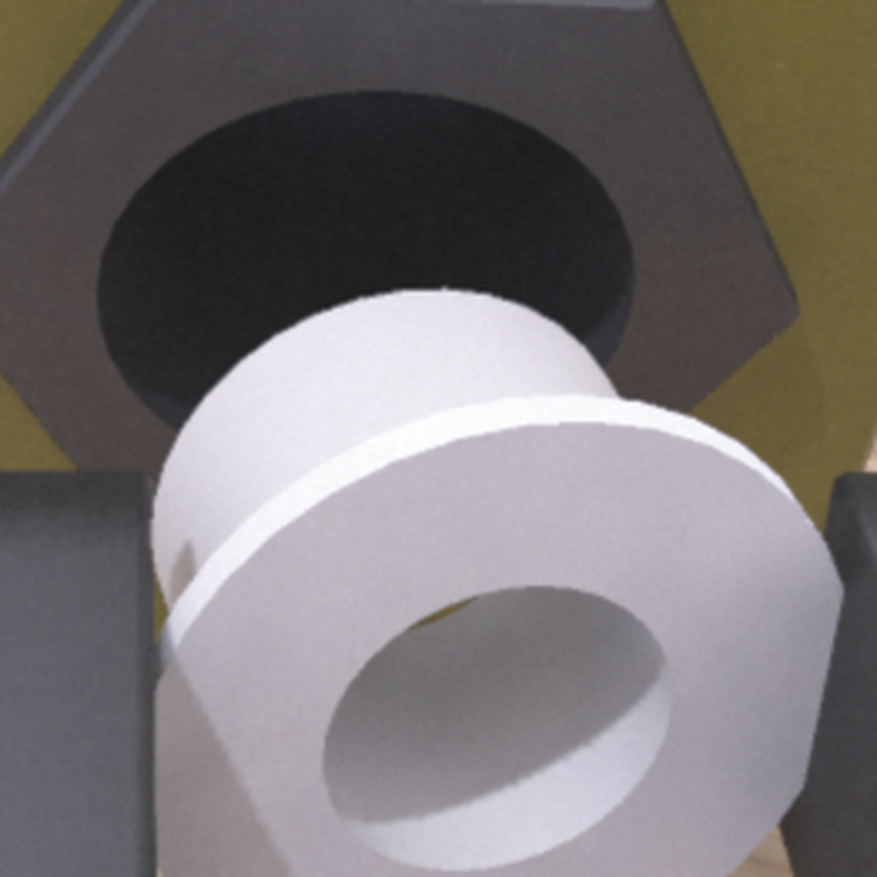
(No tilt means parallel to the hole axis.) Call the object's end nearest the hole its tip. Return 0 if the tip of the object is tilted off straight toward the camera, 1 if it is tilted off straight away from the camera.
1
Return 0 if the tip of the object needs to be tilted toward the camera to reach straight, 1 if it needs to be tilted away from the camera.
0
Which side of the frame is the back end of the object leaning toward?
Right
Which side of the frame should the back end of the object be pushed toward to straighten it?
Left
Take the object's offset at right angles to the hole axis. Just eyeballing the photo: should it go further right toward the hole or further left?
It should go further left.
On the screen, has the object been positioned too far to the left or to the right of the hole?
It has been positioned too far to the right.
